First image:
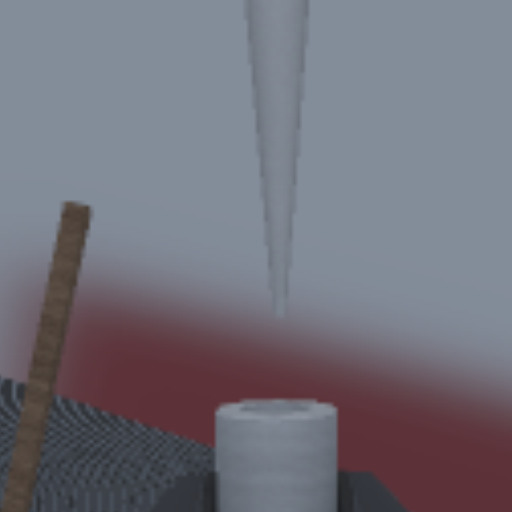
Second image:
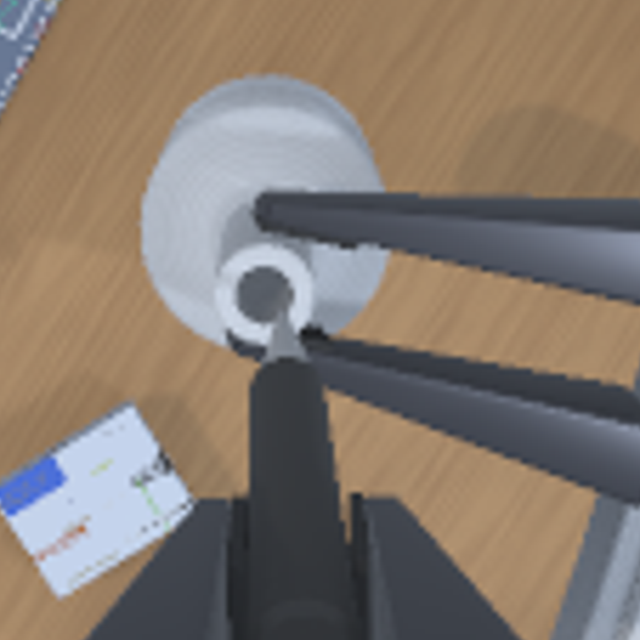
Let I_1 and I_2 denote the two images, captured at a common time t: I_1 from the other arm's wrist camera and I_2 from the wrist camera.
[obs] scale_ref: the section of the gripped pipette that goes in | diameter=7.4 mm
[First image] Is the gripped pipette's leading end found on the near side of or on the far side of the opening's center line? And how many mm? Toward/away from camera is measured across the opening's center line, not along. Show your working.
The first image: tip at (279, 315), opening at (275, 407)
The second image: tip at (282, 314), opening at (264, 295)
Let g be the gap along the axis, d the offset away from the first image's camera, and s the offset to the right in the first image
s ≈ 0.6 mm
In the first image it looks 10.8 mm out along the axis: 0.99 g + 0.14 d = 10.8
In the second image it looks 2.5 mm across the axis (right is positive): -0.98 d + 0.2 s = 2.5
Solving: g = 11.3 mm, d = -2.4 mm
Final answer: 2.4 mm to the near side

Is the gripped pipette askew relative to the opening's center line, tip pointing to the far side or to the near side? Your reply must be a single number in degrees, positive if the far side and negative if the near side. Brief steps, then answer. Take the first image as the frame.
If it were straight, the gripped pipette would be seen about 86° from end-on
It's seen about 86° from end-on
Its rear end leans 86 - 86 = 0°
Final answer: 0
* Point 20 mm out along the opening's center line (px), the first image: (273, 240)
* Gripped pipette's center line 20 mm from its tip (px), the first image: (278, 139)
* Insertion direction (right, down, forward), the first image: [0.01, 0.98, 0.20]
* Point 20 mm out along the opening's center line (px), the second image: (263, 330)
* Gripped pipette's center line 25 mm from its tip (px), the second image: (285, 364)
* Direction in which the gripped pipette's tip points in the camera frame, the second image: [-0.03, -0.35, 0.93]
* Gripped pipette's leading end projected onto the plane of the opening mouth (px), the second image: (281, 295)
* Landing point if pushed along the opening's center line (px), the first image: (280, 410)
